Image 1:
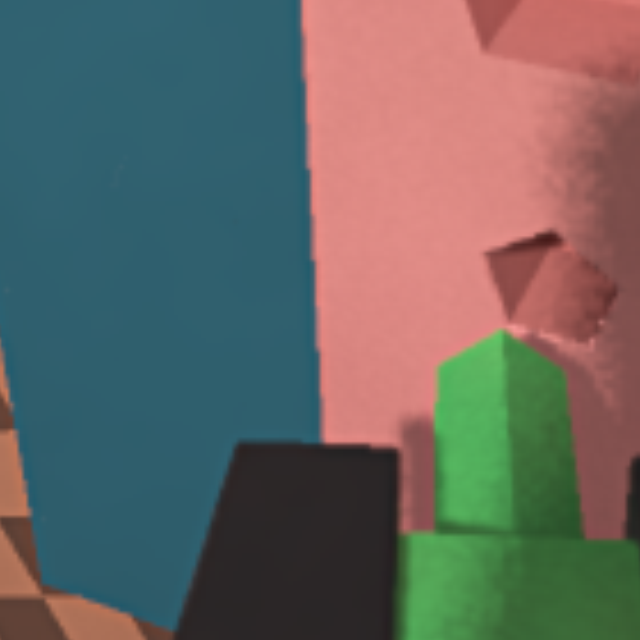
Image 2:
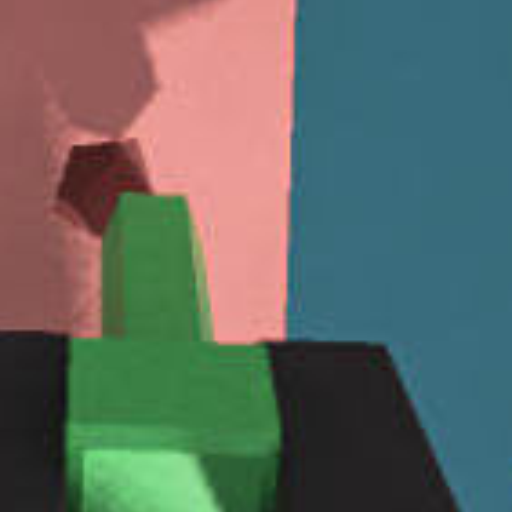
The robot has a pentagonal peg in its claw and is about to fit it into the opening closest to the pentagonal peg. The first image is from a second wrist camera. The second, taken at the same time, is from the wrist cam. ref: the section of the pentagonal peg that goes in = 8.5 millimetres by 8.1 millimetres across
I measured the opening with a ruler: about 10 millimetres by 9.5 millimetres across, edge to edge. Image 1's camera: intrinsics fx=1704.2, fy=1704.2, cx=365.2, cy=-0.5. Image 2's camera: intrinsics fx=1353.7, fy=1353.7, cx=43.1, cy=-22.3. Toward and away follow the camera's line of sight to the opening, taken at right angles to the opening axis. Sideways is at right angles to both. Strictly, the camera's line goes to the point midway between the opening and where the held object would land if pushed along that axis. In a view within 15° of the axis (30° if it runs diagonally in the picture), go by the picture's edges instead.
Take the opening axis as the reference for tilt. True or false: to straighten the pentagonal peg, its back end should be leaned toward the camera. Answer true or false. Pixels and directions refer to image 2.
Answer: false
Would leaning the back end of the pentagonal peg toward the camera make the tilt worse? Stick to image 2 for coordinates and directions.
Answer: Yes
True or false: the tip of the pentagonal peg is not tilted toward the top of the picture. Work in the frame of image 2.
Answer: False
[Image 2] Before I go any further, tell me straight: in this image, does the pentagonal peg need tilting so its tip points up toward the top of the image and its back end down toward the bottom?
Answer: No
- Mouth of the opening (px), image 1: [549, 291]
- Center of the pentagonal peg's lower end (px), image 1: [499, 386]
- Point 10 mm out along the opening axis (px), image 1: [501, 382]
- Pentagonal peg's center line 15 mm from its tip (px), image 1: [507, 536]
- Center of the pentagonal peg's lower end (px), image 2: [152, 232]
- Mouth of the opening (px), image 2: [105, 188]
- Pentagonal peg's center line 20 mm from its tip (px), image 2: [162, 392]
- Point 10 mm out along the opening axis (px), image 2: [150, 231]
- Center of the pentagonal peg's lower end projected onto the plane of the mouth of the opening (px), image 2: [105, 187]
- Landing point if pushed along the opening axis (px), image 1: [549, 291]
